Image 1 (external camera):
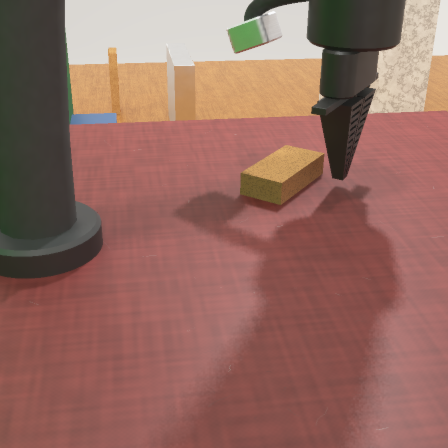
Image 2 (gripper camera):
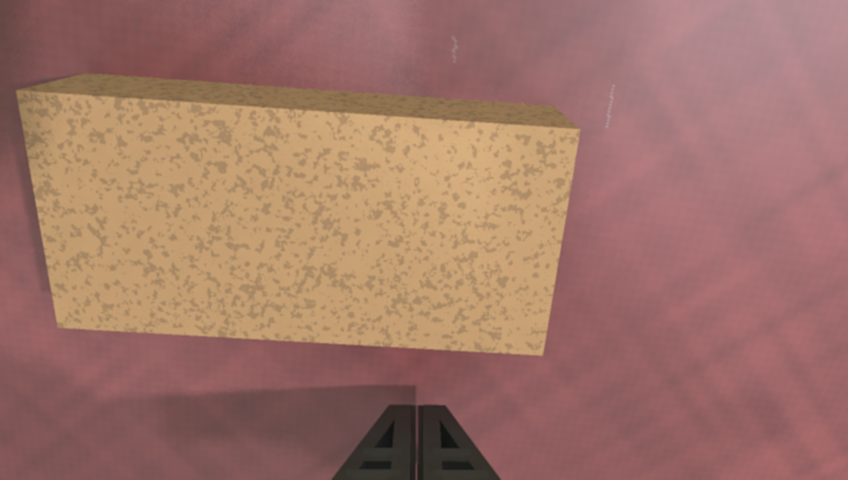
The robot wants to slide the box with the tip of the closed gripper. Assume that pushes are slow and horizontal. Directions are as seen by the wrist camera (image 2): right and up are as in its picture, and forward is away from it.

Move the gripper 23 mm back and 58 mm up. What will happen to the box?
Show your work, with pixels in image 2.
The push goes from (417, 424) to (412, 121).
In image 2, it goes mostly up.
The center of mass is at (312, 213).
The push's line passes right of the center of mass.
Pushing up, right of the center of mass, turns it counterclockwise.
Answer: It slides, and turns counterclockwise by about 45° (seen from above).
